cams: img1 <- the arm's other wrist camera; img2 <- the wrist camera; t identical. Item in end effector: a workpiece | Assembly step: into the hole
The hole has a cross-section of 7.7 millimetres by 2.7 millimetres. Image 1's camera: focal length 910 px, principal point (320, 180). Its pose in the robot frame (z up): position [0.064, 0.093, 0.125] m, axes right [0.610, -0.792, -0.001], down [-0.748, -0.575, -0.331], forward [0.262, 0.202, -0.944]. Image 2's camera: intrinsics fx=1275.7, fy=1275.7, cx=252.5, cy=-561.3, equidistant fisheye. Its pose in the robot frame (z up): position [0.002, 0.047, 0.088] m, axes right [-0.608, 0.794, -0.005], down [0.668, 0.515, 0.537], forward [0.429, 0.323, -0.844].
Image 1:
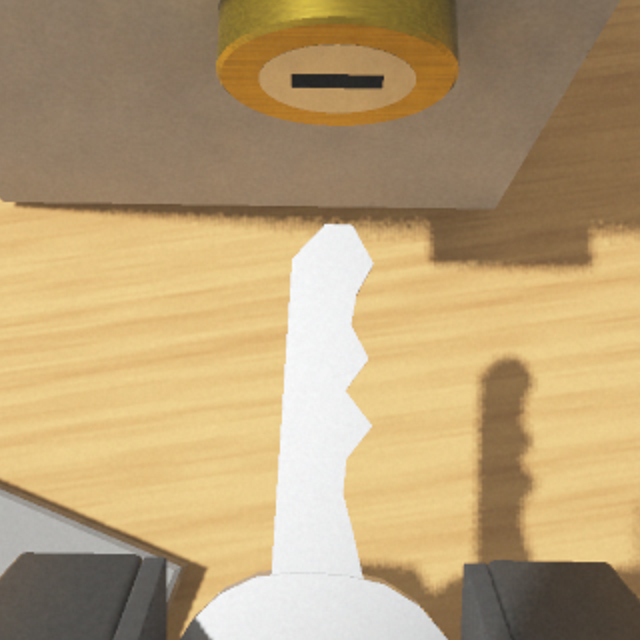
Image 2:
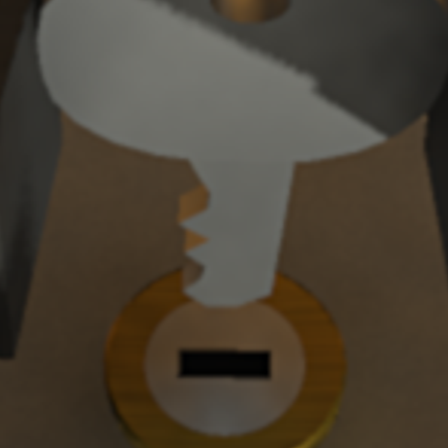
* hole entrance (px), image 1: (337, 80)
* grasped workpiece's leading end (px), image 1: (338, 227)
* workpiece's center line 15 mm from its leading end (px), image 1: (328, 417)
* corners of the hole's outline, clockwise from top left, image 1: (290, 73), (384, 74), (382, 88), (291, 87)
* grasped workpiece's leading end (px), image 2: (220, 294)
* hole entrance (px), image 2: (224, 364)
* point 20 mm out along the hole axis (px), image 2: (223, 290)
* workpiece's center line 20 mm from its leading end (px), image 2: (231, 183)
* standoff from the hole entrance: 12.1 mm
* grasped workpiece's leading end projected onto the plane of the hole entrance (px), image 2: (221, 338)
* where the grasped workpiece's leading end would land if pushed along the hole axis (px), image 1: (339, 93)
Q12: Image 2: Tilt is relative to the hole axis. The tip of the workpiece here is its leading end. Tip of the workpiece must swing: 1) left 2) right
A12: 2
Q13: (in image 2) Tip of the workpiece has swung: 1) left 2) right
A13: 1
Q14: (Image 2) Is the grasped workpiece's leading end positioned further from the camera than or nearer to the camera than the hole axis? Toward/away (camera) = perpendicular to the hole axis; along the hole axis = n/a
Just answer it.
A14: further
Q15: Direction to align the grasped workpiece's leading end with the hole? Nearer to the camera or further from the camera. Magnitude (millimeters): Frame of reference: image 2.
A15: nearer, 2.4 mm
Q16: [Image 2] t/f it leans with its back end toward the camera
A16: false
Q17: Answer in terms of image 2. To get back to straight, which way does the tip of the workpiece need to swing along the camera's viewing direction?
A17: Away from the camera
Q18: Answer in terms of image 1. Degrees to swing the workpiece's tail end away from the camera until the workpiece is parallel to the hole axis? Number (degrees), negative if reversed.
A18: -2.8
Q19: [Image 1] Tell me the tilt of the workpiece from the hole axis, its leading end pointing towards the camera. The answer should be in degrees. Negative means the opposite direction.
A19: 2.8
